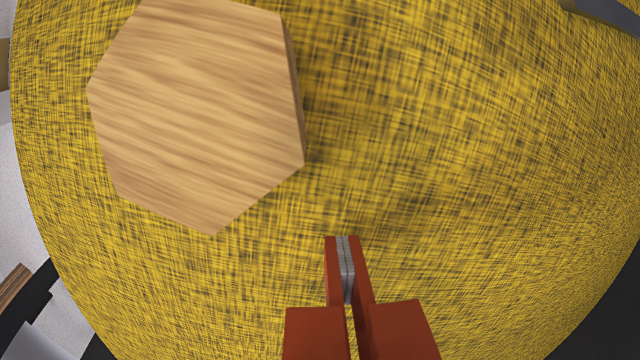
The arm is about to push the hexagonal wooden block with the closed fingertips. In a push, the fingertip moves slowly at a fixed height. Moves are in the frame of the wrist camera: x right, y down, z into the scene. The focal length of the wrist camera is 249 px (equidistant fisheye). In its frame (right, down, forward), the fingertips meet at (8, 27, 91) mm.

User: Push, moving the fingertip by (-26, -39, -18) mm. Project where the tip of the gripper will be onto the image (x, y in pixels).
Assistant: (259, 139)

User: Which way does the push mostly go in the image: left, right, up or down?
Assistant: up

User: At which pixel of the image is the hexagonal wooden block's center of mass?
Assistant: (197, 108)

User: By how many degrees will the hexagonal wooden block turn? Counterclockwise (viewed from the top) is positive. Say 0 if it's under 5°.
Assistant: 10

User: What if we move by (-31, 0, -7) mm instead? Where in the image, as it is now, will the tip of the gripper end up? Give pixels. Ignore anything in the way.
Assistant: (254, 256)
